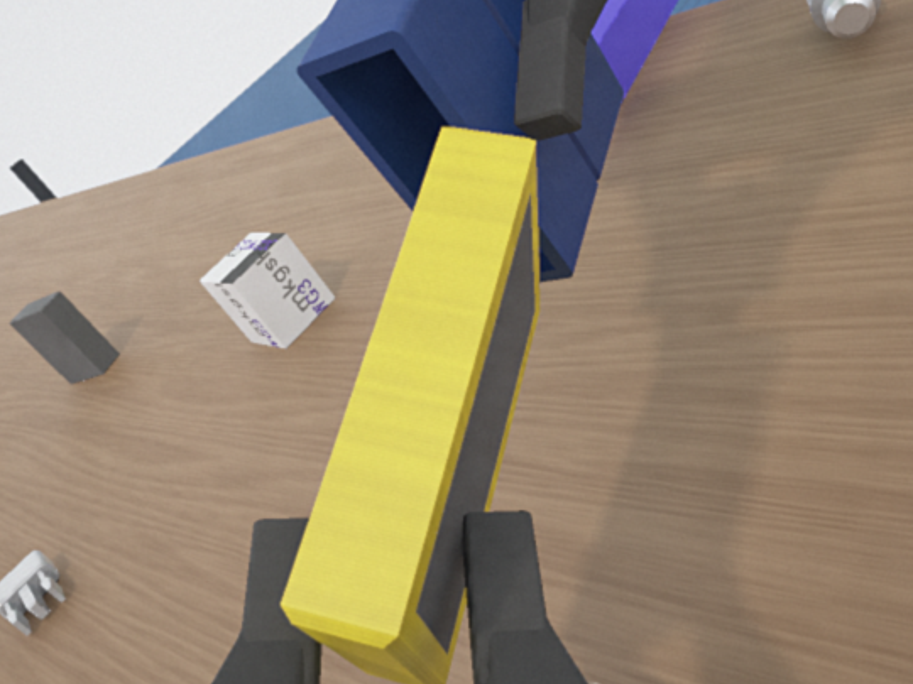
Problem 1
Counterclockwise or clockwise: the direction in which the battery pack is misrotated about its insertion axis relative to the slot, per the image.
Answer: clockwise
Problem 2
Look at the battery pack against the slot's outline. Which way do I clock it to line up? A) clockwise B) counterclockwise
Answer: B
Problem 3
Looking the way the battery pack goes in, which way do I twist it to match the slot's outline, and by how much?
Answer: Counterclockwise, 30°
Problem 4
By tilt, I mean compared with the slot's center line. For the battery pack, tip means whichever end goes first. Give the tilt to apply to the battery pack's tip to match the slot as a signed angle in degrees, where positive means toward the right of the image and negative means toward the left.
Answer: +3°
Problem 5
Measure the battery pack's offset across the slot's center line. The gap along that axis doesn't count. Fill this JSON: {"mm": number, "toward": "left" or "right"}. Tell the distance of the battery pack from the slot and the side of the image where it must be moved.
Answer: {"mm": 10.6, "toward": "left"}
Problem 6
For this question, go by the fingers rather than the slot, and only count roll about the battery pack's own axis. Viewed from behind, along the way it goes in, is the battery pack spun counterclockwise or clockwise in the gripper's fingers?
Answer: counterclockwise
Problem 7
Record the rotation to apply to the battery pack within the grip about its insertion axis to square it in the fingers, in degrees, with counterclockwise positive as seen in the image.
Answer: -9°
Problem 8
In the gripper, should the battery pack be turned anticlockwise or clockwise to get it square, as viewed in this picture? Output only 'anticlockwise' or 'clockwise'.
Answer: clockwise
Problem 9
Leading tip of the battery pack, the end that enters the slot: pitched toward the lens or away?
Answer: Toward the lens
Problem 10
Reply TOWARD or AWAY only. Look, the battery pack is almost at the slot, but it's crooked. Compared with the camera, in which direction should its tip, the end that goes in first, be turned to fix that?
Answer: AWAY
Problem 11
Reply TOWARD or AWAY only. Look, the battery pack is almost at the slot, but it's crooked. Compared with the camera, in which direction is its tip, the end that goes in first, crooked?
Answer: TOWARD
